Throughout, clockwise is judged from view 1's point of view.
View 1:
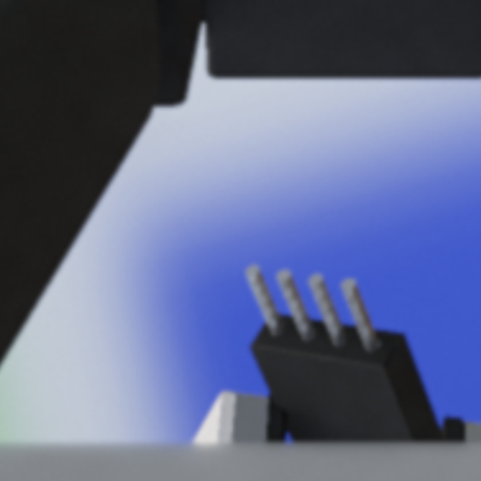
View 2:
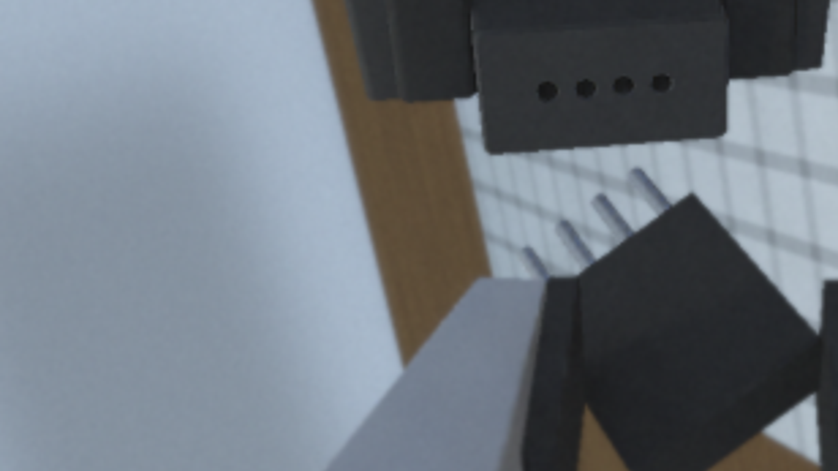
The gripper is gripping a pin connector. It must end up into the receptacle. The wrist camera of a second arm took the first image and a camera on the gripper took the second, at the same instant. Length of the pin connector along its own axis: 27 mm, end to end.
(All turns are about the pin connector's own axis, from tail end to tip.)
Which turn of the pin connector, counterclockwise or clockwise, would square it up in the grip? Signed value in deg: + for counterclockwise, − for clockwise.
26
